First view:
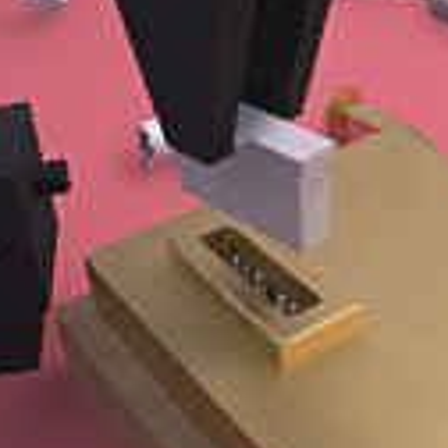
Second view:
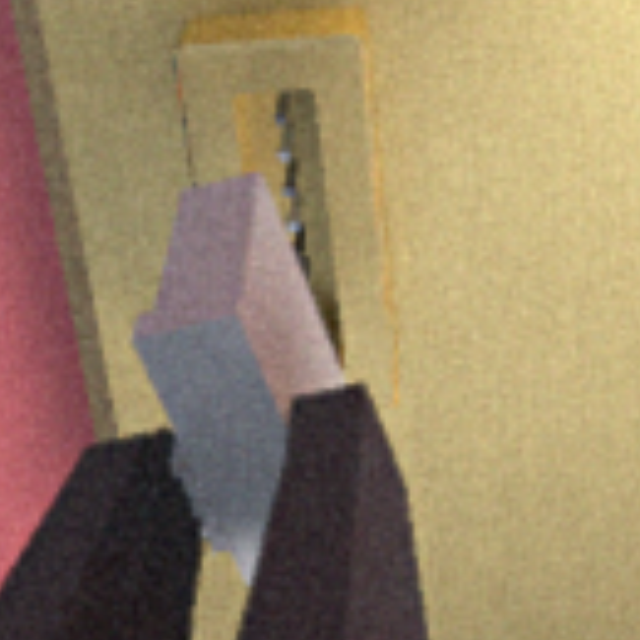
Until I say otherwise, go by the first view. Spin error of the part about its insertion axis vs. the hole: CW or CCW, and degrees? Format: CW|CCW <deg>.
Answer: CCW 12
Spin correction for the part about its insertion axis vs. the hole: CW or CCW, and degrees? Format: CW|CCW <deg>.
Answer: CW 12
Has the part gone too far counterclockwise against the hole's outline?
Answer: Yes
